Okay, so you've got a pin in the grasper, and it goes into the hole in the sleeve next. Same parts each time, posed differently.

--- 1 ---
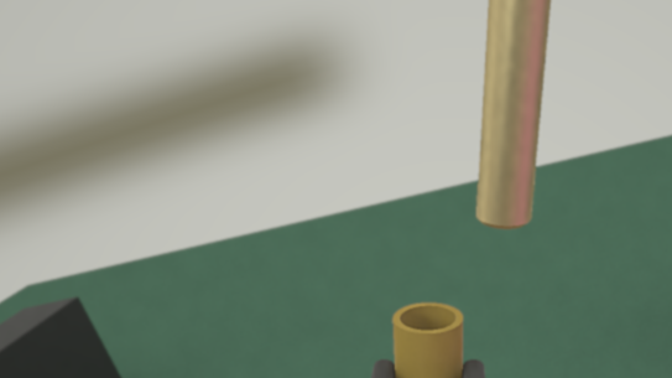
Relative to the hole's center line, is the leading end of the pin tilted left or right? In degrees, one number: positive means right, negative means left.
-2
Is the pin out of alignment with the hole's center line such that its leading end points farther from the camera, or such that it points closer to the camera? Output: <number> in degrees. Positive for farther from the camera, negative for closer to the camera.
0

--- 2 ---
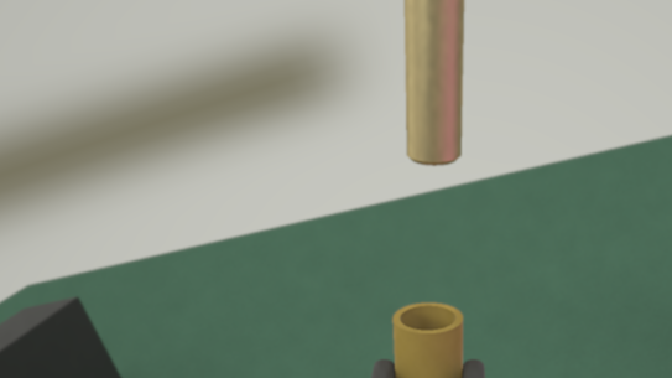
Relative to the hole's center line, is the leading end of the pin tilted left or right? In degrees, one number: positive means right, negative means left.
-1
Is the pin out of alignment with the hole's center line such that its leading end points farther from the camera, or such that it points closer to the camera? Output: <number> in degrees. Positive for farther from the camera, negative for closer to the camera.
2

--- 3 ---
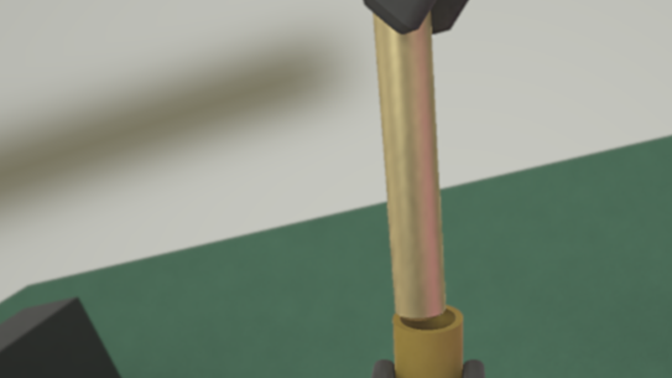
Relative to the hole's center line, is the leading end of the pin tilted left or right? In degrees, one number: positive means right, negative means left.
2
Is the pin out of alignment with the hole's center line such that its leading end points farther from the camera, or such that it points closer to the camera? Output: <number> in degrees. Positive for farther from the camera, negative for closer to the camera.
-6

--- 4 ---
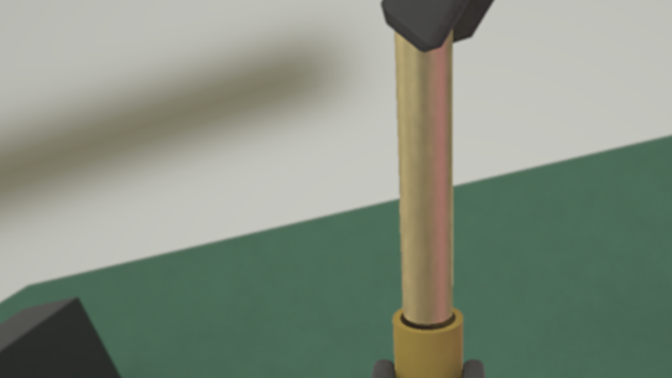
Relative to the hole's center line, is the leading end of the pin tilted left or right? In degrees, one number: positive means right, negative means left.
0
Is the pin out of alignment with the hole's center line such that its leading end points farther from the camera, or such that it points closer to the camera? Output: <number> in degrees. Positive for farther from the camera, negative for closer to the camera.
0

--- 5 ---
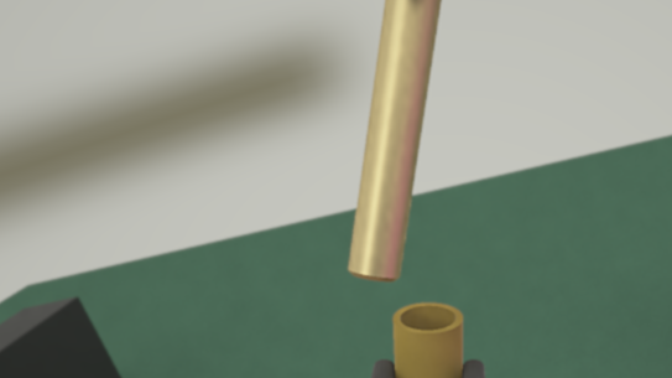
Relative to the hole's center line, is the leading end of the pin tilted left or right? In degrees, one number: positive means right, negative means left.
-10
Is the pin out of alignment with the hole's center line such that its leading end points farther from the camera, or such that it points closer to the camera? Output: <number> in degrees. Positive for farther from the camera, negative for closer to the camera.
-16
